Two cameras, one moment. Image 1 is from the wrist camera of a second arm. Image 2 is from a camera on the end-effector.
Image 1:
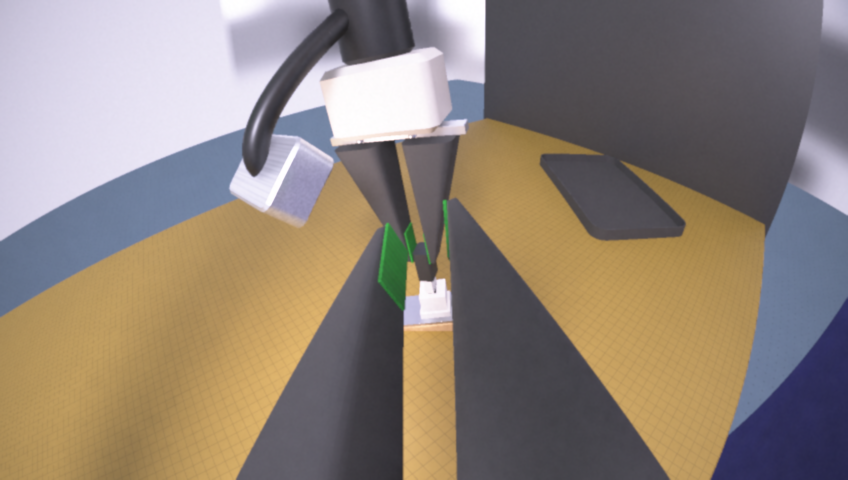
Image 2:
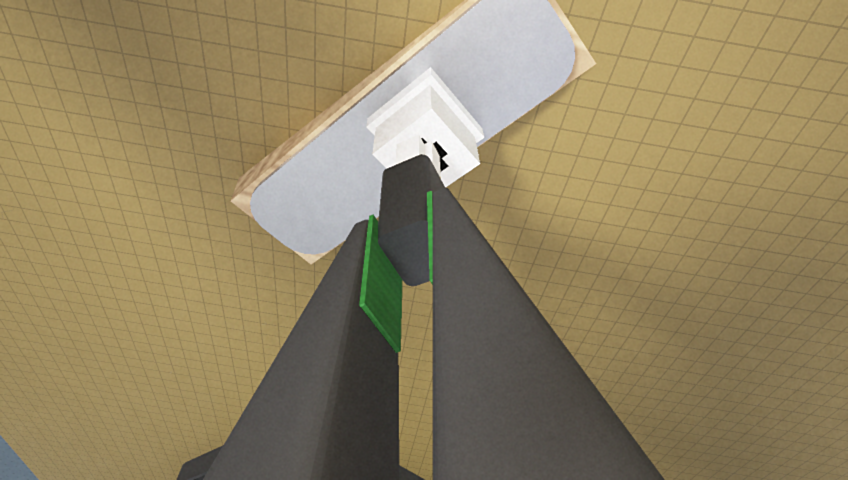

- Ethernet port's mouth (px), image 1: x=432, y=288
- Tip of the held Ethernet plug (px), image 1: x=431, y=288
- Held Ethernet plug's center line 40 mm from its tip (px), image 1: x=423, y=250
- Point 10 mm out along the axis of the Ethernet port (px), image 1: x=430, y=280
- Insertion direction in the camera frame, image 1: [0.17, 0.82, 0.55]
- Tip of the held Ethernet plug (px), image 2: x=417, y=156
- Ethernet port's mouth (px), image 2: x=426, y=158
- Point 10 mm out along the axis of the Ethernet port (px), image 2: x=427, y=178
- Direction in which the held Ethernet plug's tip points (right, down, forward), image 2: [0.00, -0.62, 0.78]
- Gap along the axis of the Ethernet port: 3.7 mm
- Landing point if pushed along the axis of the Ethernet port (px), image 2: x=416, y=149
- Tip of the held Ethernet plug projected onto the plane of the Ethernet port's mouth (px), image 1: x=432, y=292
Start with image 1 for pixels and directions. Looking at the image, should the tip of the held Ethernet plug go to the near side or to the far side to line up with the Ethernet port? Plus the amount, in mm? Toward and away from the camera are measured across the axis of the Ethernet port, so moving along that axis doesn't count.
Far side, 4.0 mm
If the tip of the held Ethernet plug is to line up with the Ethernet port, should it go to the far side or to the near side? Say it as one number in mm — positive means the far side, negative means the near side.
+4.0
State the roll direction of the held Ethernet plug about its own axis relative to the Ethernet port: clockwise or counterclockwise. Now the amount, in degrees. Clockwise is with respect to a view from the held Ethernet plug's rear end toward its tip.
Clockwise, 14°
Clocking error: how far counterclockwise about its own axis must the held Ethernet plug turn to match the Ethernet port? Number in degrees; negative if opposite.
+14
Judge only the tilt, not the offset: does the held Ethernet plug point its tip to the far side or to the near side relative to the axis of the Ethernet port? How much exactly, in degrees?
0°
